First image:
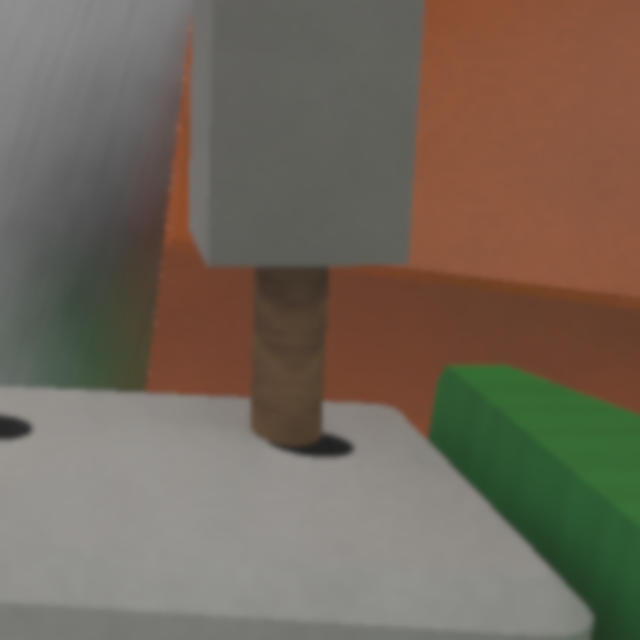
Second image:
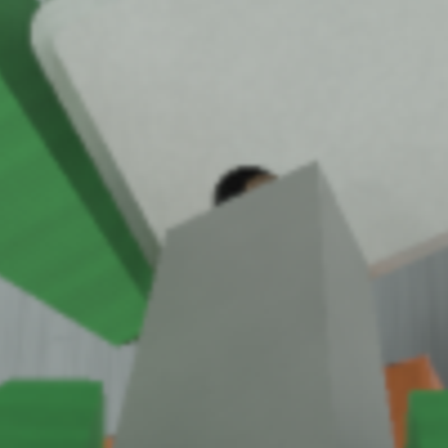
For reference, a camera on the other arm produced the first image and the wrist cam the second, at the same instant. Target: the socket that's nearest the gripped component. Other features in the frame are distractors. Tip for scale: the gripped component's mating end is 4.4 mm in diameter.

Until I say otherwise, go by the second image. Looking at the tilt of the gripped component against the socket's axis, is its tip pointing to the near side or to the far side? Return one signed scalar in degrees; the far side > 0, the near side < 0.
+7.2
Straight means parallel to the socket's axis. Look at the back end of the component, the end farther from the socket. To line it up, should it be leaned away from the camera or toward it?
Away
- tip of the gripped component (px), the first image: (285, 431)
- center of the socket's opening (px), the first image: (309, 442)
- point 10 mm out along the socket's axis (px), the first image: (319, 288)
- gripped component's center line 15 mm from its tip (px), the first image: (293, 205)
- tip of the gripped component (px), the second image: (269, 202)
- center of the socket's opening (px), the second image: (248, 199)
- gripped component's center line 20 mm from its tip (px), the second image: (265, 277)
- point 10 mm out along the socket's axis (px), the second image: (246, 250)
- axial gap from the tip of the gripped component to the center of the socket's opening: 0.4 mm
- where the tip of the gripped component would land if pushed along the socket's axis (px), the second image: (269, 200)
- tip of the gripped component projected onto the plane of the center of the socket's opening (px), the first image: (285, 437)
